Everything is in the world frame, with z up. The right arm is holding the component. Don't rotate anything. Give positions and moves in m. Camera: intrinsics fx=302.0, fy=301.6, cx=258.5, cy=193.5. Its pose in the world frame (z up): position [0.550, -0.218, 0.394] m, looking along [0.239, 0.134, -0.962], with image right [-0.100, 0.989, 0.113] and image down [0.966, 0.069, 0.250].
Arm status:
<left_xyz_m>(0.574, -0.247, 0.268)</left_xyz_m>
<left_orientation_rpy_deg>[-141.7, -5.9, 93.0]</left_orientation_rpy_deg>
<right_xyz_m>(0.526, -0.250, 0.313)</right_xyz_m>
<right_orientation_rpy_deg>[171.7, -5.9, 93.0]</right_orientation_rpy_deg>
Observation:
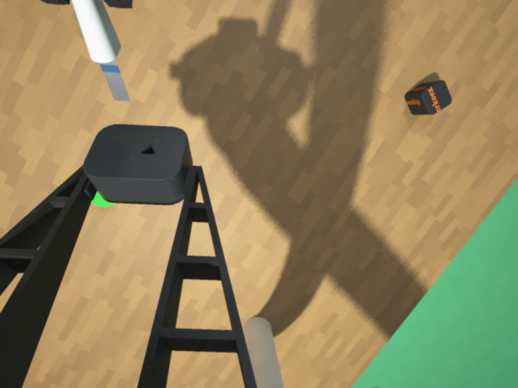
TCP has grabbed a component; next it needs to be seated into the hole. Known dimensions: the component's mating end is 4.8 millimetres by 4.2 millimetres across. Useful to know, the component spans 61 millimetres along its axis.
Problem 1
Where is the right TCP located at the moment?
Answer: (0.526, -0.250, 0.313)
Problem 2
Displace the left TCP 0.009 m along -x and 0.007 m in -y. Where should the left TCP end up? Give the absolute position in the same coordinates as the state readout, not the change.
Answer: (0.565, -0.254, 0.268)
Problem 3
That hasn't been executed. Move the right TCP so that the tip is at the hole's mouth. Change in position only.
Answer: (0.018, 0.003, -0.018)
